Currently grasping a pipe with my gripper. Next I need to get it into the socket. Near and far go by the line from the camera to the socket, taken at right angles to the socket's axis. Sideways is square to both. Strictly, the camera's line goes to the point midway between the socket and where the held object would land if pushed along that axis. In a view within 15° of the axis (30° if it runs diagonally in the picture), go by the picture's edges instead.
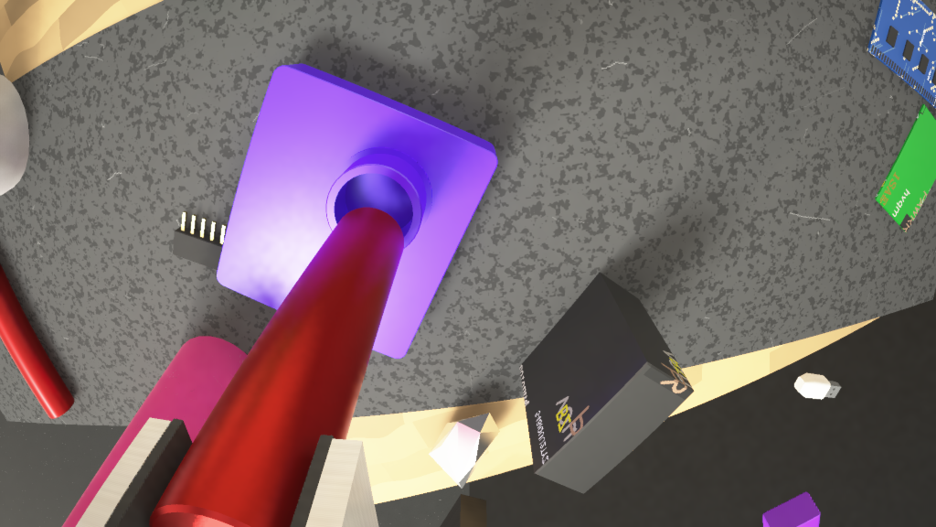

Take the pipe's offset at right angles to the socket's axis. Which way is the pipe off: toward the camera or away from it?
Away from the camera, 6.3 mm.

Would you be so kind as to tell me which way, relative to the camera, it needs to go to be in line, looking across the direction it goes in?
Toward the camera
